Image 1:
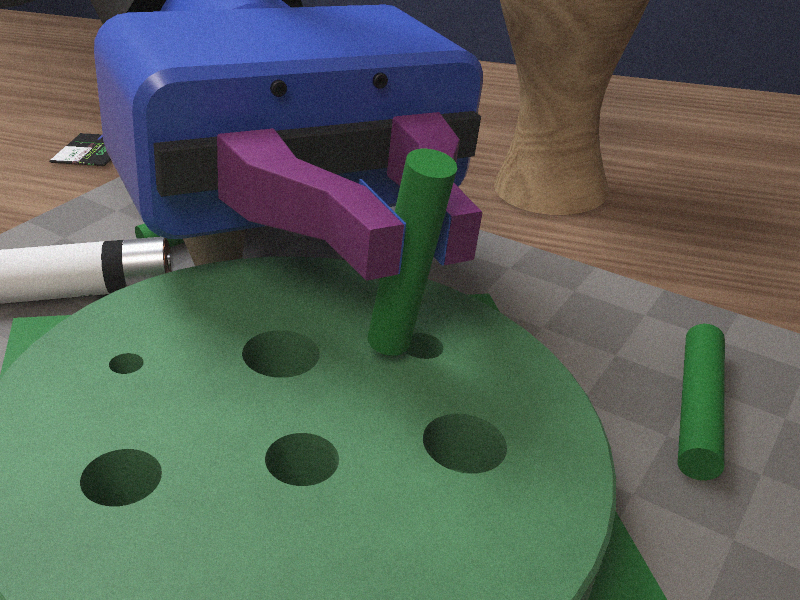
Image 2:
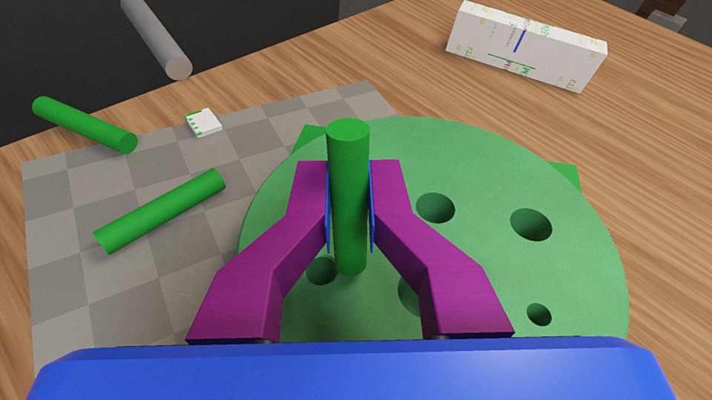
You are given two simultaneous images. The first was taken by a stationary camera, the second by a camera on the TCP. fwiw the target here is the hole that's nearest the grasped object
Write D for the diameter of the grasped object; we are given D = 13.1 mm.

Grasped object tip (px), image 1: (388, 339)
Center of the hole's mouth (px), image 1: (422, 343)
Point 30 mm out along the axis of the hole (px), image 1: (434, 262)
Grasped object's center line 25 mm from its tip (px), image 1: (403, 278)
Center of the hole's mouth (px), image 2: (321, 269)
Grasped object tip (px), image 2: (350, 263)
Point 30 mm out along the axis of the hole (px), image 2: (315, 229)
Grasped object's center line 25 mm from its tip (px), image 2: (349, 220)
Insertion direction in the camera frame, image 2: [0.00, 0.63, 0.78]
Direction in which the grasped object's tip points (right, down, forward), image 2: [0.01, 0.74, 0.67]
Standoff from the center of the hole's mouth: 5 mm
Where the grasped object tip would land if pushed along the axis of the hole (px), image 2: (350, 268)
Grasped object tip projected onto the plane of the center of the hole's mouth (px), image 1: (387, 352)
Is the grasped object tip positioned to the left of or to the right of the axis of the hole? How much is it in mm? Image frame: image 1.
10 mm left
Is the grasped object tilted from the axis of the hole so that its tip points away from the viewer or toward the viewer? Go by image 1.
Away
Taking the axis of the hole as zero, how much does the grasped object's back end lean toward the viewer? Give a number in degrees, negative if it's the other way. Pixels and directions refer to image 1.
7.4
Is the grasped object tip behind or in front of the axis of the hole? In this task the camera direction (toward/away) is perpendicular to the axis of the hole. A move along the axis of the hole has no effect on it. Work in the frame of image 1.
In front
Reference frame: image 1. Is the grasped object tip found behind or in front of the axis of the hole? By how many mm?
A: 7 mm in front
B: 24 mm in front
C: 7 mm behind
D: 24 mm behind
A
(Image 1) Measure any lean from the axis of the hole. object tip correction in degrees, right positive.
5.1
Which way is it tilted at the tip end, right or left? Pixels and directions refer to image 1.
left
